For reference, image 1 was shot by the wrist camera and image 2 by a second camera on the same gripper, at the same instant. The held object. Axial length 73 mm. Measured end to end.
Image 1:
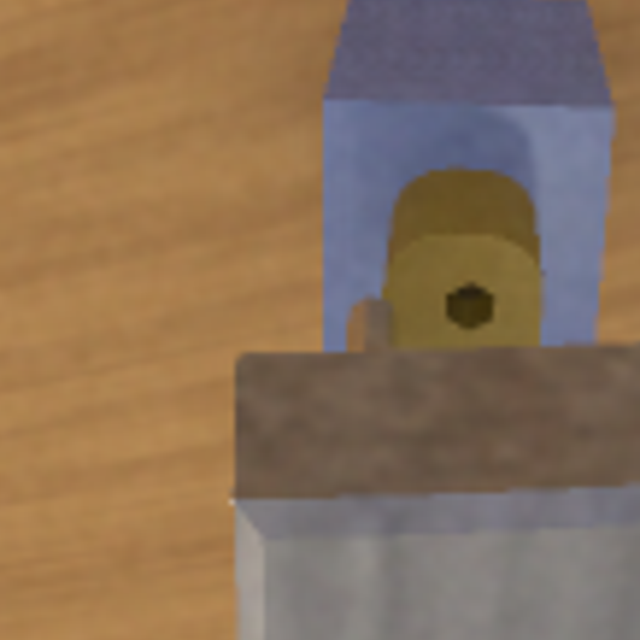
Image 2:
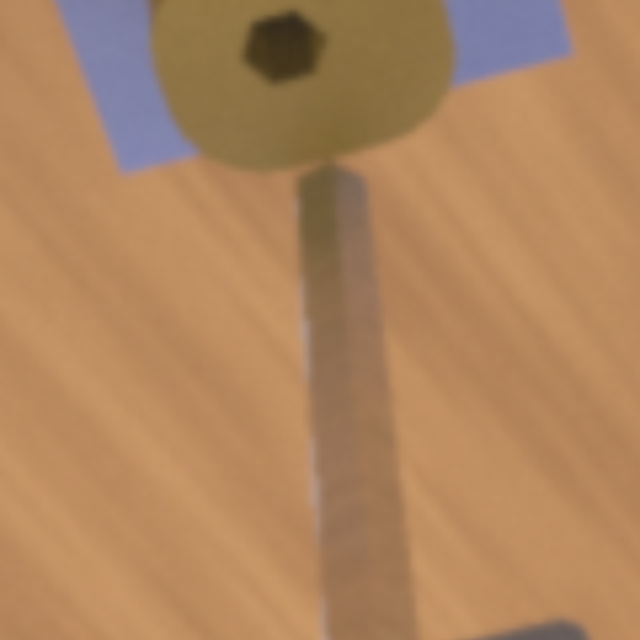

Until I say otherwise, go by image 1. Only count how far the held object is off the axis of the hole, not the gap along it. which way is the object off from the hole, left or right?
left

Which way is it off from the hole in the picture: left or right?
Left

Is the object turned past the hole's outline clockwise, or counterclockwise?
counterclockwise

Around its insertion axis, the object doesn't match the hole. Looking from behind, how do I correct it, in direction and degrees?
Clockwise by 12.4°
